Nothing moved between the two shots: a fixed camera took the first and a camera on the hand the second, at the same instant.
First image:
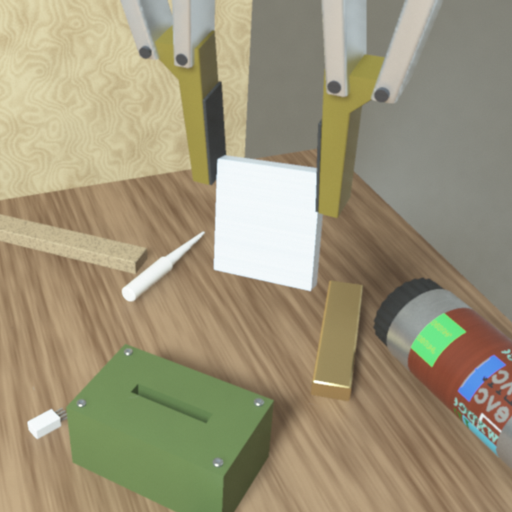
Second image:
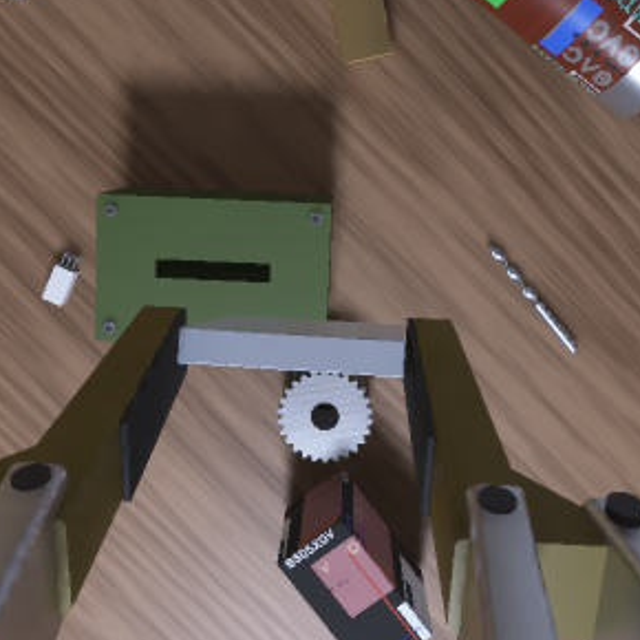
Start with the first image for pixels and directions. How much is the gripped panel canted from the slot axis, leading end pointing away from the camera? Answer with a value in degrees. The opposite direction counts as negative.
-12.4
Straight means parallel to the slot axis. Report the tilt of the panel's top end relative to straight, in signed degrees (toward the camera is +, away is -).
-12.4°
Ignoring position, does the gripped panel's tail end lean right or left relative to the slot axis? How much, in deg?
0.2 deg right
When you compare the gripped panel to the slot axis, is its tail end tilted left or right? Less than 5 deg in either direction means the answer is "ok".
ok
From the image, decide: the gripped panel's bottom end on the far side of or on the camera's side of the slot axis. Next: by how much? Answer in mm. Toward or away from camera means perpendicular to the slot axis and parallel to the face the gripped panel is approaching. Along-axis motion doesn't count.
16 mm to the camera's side
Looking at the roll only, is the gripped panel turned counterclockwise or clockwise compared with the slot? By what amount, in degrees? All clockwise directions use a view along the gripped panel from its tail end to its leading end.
0.0 deg
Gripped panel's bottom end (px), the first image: [264, 277]
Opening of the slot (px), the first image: [171, 402]
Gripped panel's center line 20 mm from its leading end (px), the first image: [266, 231]
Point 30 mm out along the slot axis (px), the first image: [170, 356]
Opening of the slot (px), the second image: [212, 270]
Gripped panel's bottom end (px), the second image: [319, 333]
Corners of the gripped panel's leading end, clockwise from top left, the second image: [237, 315], [405, 325], [404, 352], [235, 341]
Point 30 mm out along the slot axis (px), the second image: [196, 288]
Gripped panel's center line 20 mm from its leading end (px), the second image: [308, 339]
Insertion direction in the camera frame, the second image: [0.02, -0.09, 1.00]
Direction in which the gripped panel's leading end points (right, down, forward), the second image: [0.10, 0.11, 0.99]
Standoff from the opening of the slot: 89 mm
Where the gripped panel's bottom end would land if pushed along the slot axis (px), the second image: [328, 267]
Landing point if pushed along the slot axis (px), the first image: [253, 430]
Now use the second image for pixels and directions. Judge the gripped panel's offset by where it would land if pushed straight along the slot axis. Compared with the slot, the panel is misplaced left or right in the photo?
Right
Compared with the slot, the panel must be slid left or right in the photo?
Left
